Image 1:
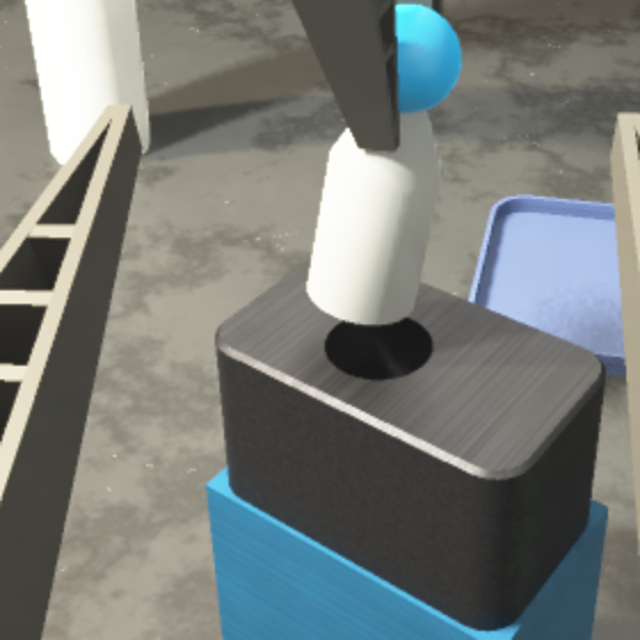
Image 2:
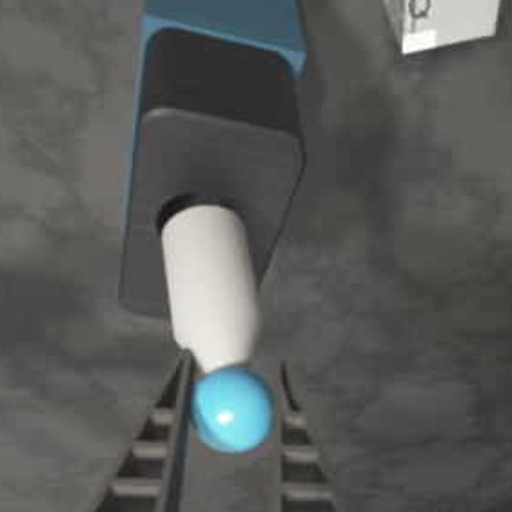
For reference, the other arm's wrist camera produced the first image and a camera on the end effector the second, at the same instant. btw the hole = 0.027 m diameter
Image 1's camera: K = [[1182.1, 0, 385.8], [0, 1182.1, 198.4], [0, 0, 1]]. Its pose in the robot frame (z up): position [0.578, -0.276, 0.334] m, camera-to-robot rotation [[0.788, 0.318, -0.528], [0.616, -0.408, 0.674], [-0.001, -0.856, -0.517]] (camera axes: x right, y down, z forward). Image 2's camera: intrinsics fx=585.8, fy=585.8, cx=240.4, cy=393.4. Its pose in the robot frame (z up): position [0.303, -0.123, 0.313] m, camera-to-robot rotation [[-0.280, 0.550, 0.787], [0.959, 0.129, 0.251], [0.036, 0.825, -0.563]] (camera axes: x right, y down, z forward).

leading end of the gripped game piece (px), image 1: [360, 295]
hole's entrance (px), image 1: [378, 344]
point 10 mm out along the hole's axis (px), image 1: [378, 312]
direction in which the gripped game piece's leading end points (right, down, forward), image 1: [-0.18, 0.87, 0.46]
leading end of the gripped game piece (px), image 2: [203, 234]
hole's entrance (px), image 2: [195, 226]
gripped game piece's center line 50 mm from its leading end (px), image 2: [225, 369]
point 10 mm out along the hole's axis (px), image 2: [195, 246]
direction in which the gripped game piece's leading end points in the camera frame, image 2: [-0.16, -0.89, 0.43]
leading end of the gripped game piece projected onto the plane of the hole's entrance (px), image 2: [203, 211]
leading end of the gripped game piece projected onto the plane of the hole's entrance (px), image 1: [361, 332]
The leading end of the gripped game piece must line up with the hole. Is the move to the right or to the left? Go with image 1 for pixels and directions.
right
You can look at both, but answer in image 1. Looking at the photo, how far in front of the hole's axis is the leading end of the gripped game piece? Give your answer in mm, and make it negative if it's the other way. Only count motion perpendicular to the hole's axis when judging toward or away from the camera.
-5.0
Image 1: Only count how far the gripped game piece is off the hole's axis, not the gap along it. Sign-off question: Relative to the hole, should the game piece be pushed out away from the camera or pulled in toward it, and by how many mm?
In toward the camera, 5.0 mm
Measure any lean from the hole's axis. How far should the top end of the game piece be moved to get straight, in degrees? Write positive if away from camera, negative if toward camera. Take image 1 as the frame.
-3°
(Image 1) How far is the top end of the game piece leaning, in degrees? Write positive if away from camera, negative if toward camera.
+3°
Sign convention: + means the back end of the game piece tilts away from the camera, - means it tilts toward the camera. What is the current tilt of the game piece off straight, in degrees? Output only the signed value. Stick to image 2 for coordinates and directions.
+8
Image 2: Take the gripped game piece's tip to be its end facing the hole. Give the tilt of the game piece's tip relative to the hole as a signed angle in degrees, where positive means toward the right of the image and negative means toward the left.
-7°
